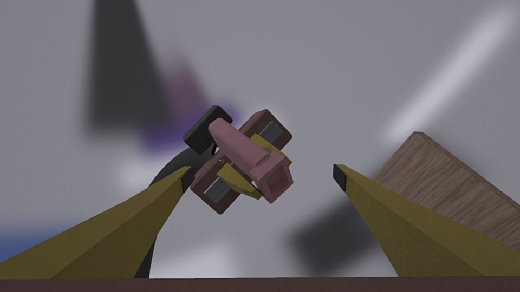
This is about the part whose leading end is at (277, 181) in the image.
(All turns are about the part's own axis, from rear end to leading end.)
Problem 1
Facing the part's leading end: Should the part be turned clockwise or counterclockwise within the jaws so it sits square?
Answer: counterclockwise

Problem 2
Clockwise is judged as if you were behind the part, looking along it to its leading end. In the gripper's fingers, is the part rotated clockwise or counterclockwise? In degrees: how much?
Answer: counterclockwise, 10°

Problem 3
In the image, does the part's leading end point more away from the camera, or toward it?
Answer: toward
